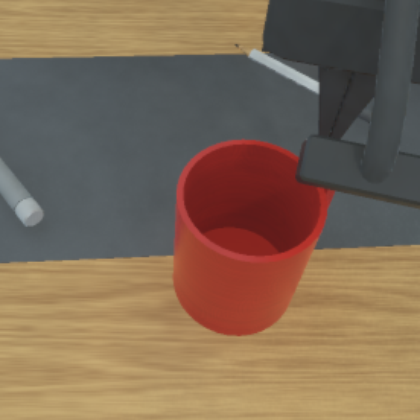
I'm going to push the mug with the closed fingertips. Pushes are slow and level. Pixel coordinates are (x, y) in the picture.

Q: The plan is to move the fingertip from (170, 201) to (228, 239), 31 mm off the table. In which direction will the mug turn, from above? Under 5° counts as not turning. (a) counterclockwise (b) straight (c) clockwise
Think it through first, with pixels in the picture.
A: In the picture, it goes mostly right.
The center of mass is at (247, 242). Projected to the push's height, it's at (245, 249).
The push's line passes through the center of mass.
Pushing right, through the center of mass, slides it with almost no turn.
Answer: b
